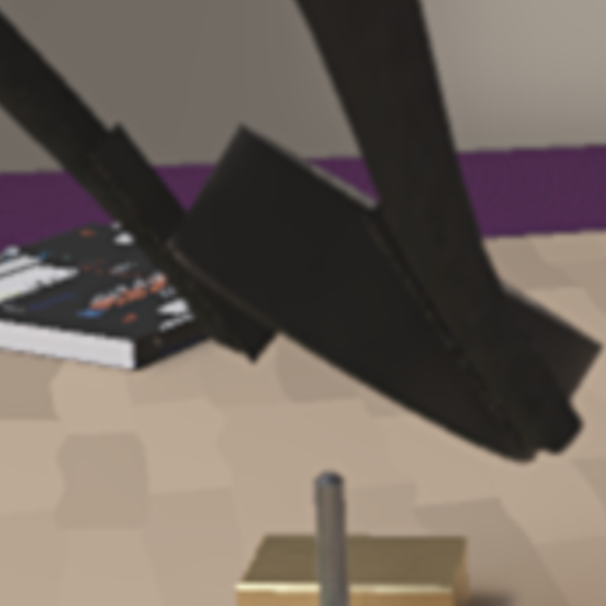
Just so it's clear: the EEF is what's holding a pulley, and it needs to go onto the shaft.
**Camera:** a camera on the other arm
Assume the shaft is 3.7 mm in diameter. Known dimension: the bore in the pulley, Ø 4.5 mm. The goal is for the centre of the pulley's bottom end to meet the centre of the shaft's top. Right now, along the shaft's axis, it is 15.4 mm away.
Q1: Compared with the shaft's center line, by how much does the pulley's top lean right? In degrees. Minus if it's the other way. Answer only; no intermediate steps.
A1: +33.3
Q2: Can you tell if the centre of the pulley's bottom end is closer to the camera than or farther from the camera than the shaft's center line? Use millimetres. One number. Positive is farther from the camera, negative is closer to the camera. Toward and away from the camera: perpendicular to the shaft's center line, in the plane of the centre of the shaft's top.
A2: -4.0
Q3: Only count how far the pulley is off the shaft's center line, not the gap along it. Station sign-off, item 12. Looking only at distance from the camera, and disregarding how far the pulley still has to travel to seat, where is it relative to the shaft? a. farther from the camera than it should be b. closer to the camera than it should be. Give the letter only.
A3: b
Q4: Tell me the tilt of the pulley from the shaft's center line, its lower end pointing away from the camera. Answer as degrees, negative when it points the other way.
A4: -10.8
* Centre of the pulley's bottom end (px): [351, 356]
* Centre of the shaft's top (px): [328, 473]
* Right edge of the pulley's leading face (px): [530, 462]
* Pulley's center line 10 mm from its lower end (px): [397, 280]
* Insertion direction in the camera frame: [0.01, 0.95, 0.32]
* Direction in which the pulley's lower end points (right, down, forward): [-0.52, 0.85, 0.07]
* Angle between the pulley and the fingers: 68.8 deg
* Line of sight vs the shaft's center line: 69.9 deg
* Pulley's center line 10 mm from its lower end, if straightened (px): [347, 270]
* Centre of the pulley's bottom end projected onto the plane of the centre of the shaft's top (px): [356, 483]
